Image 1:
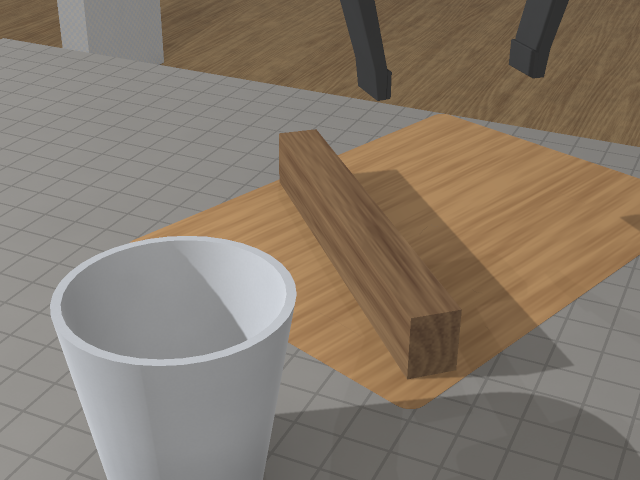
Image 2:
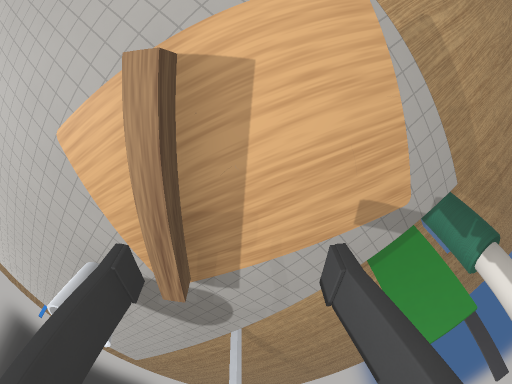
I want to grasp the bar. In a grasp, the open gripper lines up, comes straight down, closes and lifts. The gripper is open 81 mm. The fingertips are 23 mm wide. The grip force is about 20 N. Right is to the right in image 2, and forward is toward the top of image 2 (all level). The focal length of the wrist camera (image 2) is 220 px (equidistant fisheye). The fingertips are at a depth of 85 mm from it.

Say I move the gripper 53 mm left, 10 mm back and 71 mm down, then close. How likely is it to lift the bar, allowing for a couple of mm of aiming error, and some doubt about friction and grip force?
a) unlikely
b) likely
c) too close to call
b

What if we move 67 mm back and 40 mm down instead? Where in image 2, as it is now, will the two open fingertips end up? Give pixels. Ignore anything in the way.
(185, 286) and (292, 286)

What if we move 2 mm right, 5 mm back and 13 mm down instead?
(153, 253) and (318, 253)
